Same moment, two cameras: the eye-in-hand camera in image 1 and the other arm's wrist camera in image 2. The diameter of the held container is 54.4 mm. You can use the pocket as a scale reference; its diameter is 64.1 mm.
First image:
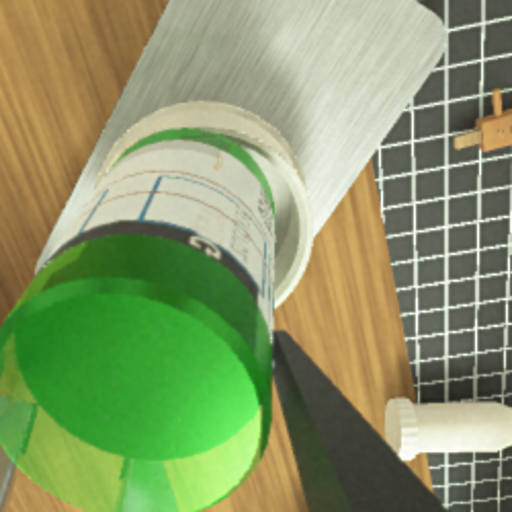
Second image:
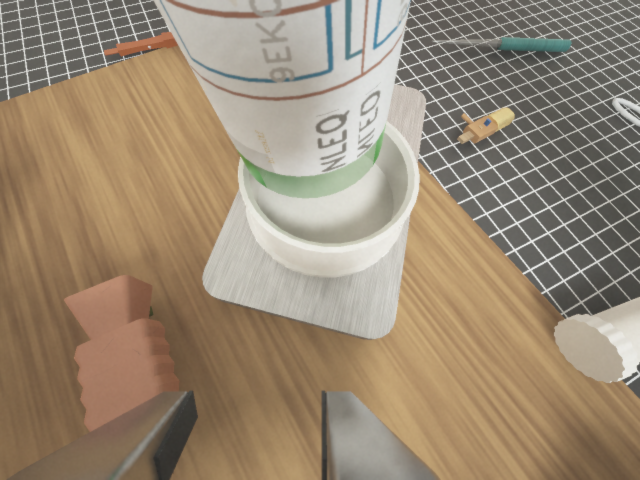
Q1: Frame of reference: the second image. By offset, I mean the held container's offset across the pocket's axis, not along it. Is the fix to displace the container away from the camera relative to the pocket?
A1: No
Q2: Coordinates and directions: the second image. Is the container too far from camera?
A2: Yes
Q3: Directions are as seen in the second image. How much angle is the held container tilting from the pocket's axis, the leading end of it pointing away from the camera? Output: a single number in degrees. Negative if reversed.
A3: 3
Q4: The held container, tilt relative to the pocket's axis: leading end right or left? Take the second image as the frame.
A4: right
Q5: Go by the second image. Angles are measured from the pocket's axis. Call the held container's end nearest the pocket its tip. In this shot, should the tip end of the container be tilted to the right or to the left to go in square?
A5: It should be tilted to the left.
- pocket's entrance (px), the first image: (201, 239)
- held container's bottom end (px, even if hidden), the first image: (186, 215)
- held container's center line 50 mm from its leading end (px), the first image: (163, 284)
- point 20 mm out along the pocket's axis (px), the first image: (202, 263)
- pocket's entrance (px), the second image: (329, 167)
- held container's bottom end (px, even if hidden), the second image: (311, 138)
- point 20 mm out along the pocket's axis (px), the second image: (333, 129)
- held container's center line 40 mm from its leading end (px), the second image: (293, 31)
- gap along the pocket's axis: 6.1 mm
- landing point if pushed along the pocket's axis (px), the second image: (310, 149)
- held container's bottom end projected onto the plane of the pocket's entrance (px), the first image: (185, 208)
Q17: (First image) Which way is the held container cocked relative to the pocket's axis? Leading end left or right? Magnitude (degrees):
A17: right, 7 degrees
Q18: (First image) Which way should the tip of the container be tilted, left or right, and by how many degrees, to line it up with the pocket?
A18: Left, 7 degrees
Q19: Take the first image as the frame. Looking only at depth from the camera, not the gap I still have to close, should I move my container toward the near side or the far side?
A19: Toward the far side.
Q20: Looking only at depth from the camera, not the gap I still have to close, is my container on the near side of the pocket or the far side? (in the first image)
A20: It's on the near side.
